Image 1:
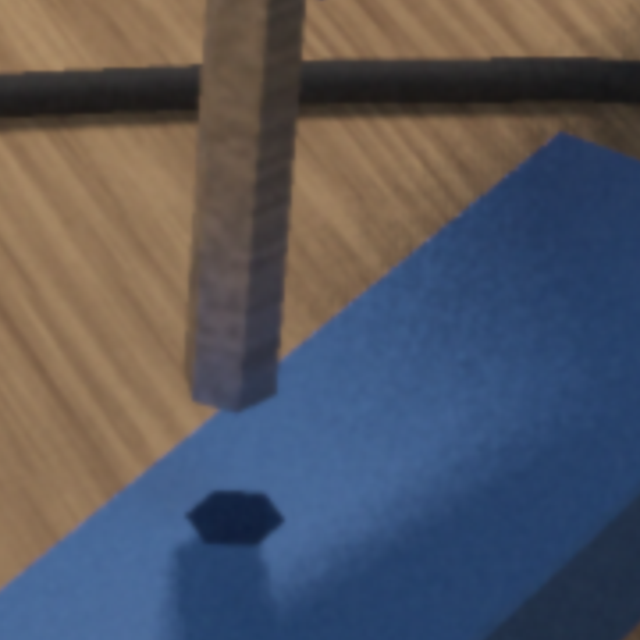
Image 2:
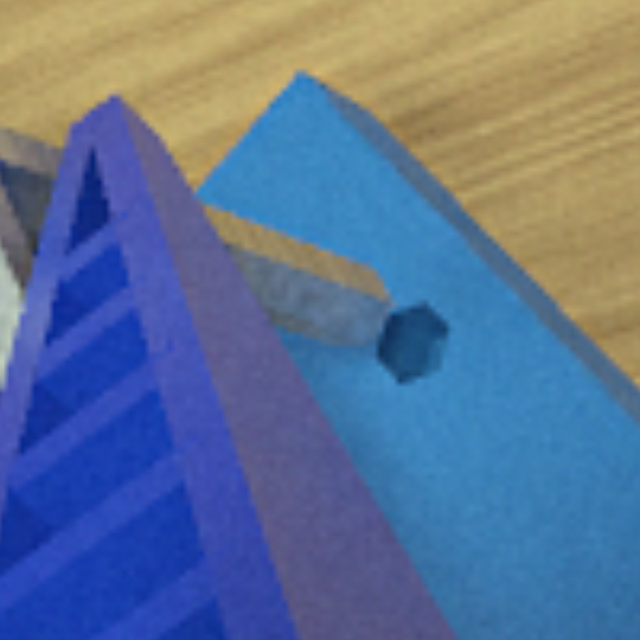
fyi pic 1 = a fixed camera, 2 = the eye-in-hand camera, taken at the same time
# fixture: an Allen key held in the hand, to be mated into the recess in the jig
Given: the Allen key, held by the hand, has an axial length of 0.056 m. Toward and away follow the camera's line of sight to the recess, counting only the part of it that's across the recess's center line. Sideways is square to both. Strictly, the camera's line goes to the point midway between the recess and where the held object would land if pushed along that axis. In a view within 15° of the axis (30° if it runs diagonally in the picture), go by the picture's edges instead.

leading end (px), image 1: (229, 388)
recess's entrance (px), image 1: (235, 518)
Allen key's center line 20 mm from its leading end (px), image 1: (245, 145)
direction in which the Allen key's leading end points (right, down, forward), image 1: [-0.06, 0.80, 0.59]
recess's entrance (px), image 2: (412, 343)
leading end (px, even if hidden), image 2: (358, 308)
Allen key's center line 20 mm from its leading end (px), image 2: (218, 258)
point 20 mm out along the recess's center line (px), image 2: (285, 281)
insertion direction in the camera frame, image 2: [0.57, 0.28, 0.78]
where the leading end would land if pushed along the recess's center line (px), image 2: (423, 340)
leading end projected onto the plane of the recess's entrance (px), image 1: (230, 509)

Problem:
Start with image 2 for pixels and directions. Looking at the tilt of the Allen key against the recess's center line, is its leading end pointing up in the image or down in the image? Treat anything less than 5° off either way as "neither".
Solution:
neither

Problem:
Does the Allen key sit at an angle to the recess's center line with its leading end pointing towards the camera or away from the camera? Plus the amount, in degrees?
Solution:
1° away

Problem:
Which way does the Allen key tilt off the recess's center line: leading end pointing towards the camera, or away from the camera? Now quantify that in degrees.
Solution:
1° away

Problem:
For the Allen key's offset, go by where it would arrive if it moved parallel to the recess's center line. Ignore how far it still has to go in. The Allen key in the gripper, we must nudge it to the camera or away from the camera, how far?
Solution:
Away from the camera, 0.8 mm.

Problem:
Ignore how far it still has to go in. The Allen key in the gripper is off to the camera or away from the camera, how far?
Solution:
To the camera, 0.8 mm.

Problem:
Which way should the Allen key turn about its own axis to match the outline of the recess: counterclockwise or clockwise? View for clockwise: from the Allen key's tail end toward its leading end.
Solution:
counterclockwise

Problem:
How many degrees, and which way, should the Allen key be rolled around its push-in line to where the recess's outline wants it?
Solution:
13° counterclockwise.
